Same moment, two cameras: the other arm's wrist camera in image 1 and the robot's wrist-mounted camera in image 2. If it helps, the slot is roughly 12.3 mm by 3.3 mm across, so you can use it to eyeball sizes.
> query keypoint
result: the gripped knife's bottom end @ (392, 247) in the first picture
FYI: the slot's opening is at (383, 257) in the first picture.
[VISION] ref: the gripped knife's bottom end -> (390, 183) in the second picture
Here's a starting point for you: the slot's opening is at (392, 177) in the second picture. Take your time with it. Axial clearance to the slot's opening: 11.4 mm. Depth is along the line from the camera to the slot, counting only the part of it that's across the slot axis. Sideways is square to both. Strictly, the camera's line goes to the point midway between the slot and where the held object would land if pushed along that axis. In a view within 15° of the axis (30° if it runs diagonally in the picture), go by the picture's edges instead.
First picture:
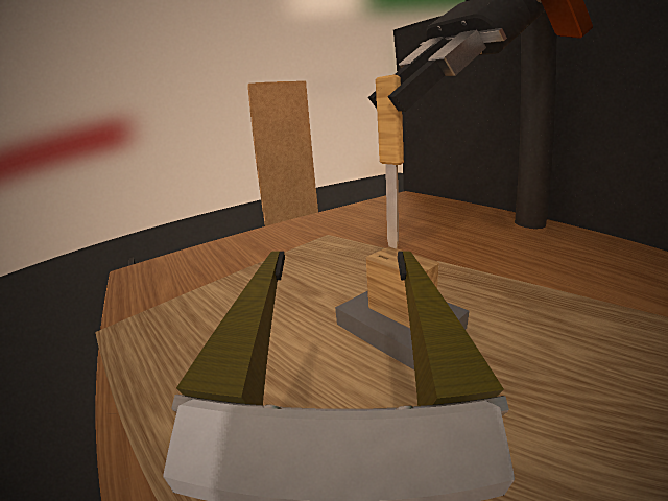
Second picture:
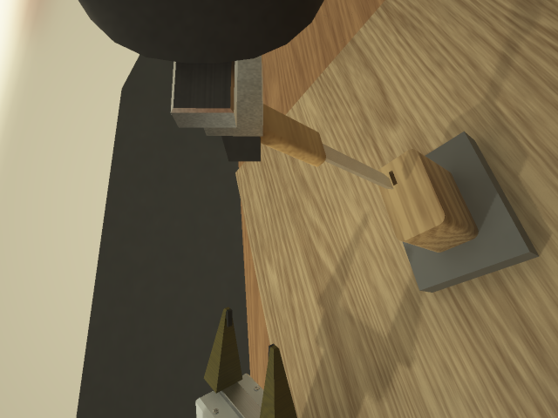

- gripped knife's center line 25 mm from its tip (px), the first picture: (392, 220)
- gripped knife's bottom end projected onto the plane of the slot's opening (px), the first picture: (393, 259)
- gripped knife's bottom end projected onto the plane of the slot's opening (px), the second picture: (399, 188)
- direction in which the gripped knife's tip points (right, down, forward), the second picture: [0.76, 0.20, 0.62]

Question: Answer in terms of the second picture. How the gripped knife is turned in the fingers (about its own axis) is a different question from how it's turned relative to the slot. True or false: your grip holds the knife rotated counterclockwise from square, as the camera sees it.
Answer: True

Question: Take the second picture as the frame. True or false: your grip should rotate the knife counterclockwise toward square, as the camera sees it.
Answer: False

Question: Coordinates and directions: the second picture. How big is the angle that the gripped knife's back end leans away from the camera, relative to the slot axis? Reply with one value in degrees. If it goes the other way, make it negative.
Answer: -1
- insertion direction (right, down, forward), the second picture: [0.77, 0.21, 0.61]

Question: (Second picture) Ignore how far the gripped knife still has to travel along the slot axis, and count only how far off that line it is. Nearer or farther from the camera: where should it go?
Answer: farther

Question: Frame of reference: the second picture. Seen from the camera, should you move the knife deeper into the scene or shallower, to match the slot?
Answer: Deeper
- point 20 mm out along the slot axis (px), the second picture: (377, 169)
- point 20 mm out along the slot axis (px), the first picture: (382, 236)
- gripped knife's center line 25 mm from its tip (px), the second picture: (370, 174)

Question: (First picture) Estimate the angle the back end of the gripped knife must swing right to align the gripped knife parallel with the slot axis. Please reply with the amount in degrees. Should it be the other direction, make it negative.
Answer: -1
